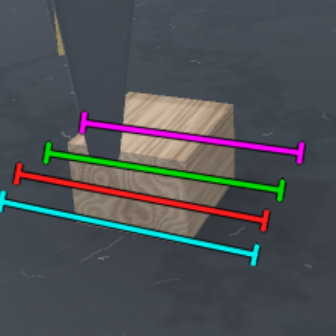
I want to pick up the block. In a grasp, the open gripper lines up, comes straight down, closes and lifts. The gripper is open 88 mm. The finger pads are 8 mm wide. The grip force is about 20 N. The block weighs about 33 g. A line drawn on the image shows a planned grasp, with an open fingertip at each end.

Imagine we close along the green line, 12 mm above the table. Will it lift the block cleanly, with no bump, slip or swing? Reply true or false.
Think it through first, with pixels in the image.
Open fingertips: [47, 152] and [281, 190]
Way in: clear.
The fingers overlap it by 18 mm from their tips.
Width at the pads: 40 mm
Once gripped, the pads press on it head-on.
Weight: about 33 g
Center of mass: [156, 162], 0 mm horizontally from the middle of where it's gripped
The pads can hold that.
Answer: true
